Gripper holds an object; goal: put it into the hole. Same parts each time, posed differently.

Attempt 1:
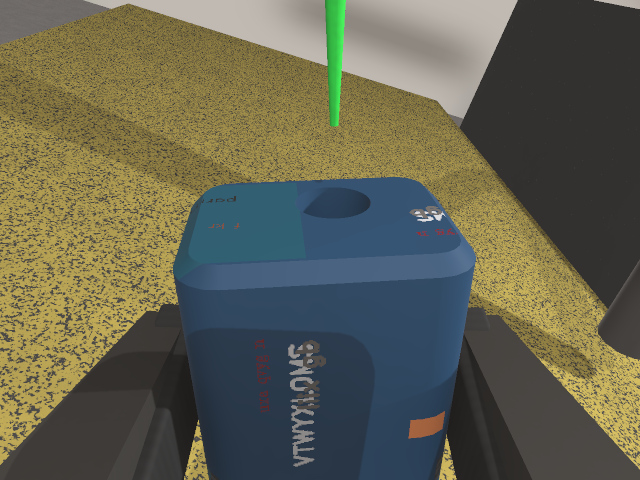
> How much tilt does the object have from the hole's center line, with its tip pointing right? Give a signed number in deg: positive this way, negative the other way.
0
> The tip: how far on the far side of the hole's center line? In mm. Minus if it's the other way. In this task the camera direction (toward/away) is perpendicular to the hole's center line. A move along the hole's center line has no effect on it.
-0.5
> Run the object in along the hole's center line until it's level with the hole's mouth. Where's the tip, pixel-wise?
(333, 203)

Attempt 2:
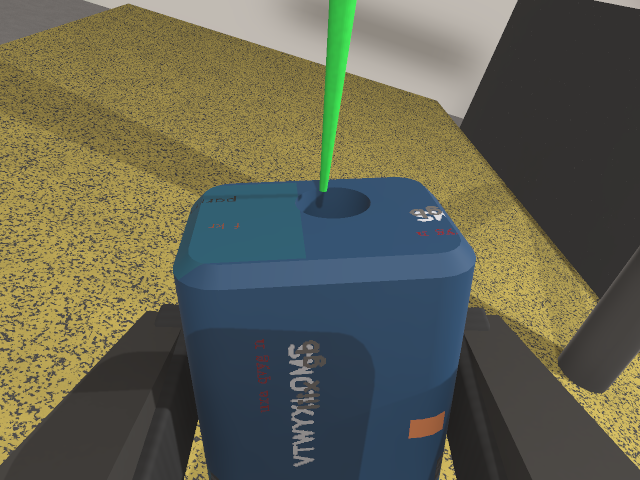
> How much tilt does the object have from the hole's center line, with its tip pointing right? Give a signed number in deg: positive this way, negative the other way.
-6
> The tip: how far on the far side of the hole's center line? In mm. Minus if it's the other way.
2.5
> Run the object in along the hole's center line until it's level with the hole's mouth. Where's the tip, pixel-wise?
(323, 194)

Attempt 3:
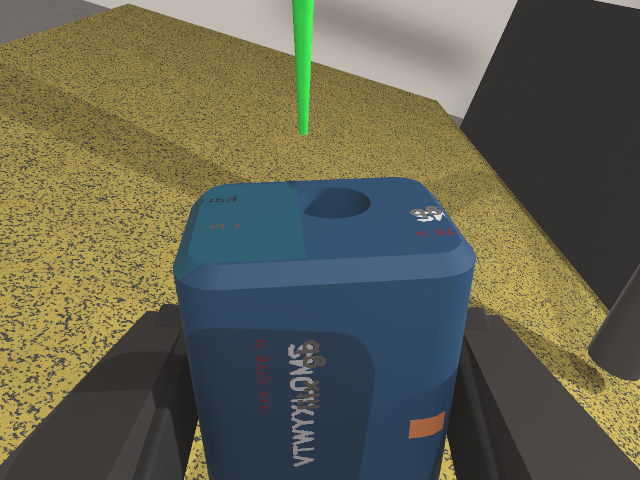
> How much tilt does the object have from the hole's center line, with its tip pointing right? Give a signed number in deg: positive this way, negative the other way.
-1
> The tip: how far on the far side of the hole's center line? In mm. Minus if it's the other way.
-2.0
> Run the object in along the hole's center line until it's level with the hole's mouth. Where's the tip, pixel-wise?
(304, 207)

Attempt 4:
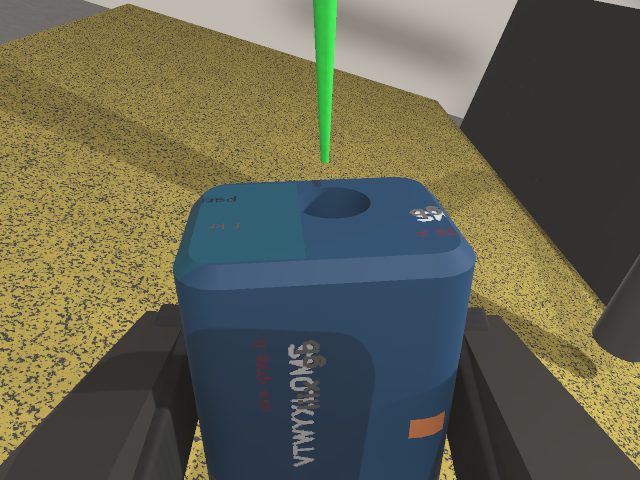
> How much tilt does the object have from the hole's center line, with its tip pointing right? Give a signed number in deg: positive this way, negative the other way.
0
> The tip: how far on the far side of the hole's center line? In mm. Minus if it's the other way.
2.1
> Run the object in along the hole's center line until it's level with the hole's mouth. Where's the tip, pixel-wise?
(324, 195)

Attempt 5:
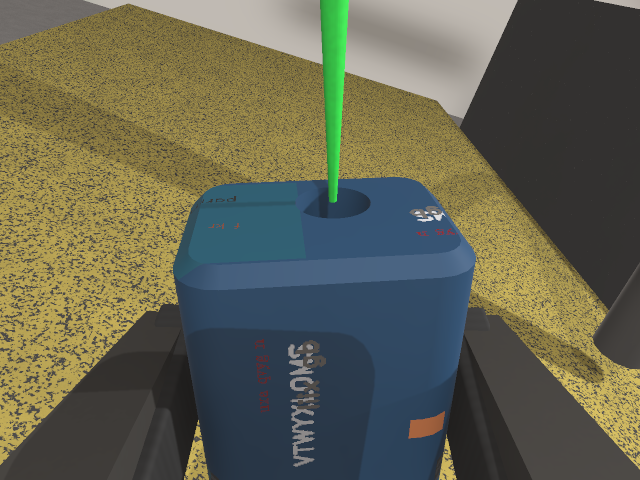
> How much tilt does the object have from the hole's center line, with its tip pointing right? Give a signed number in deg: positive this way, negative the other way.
0
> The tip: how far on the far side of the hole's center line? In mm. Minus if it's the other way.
0.0
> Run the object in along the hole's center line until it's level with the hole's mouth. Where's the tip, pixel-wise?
(332, 201)

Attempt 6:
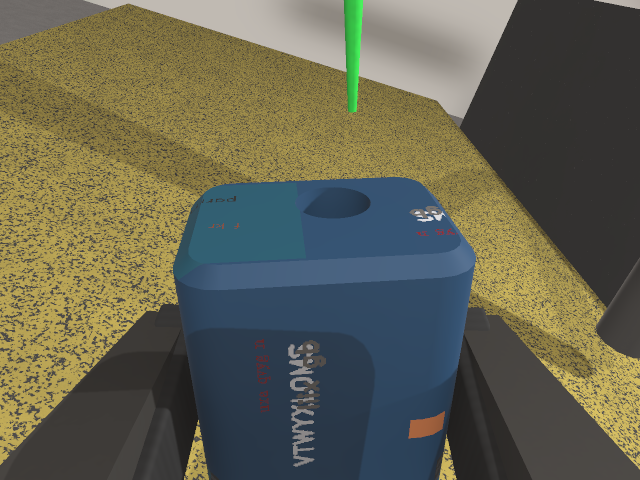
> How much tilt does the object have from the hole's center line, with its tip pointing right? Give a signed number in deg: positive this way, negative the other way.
1
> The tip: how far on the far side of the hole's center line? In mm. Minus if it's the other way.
-0.2
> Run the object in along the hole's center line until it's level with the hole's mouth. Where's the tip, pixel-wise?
(349, 202)

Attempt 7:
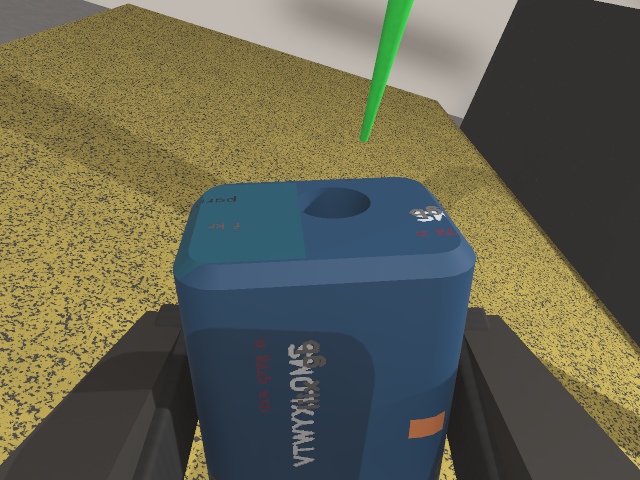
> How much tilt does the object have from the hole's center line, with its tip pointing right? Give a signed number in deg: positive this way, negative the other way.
-11
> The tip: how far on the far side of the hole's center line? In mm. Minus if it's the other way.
2.7
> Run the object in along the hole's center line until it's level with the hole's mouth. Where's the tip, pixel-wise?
(361, 194)

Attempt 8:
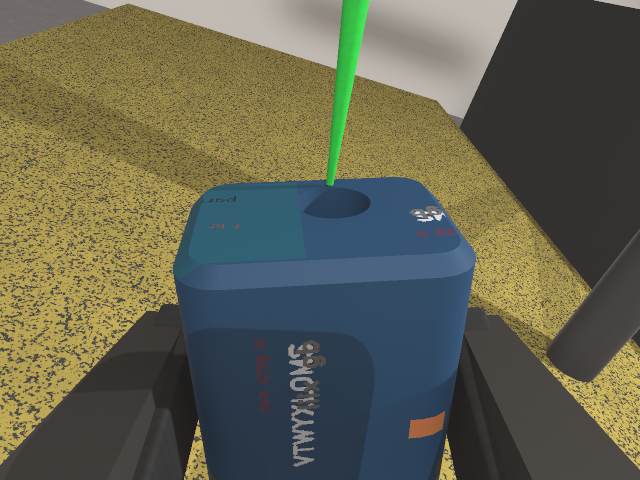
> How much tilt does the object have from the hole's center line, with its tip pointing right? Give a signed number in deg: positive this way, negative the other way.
-7
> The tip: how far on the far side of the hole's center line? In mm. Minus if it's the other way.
5.9
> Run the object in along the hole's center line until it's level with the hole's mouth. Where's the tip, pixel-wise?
(329, 185)
